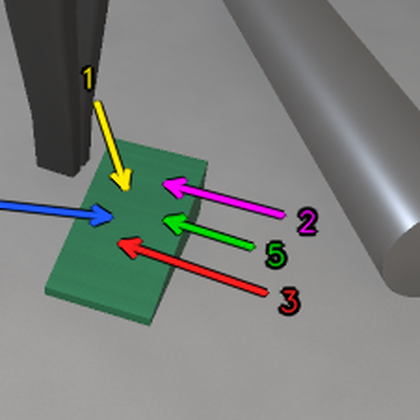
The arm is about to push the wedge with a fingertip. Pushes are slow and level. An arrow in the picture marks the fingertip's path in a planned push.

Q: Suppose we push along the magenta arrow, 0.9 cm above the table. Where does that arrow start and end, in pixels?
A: From (281, 215) to (167, 184)

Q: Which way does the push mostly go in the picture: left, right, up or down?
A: left

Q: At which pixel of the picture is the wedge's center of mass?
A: (136, 220)

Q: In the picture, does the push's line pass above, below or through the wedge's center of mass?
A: Above it

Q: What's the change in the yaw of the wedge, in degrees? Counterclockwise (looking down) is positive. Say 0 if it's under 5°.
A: 28
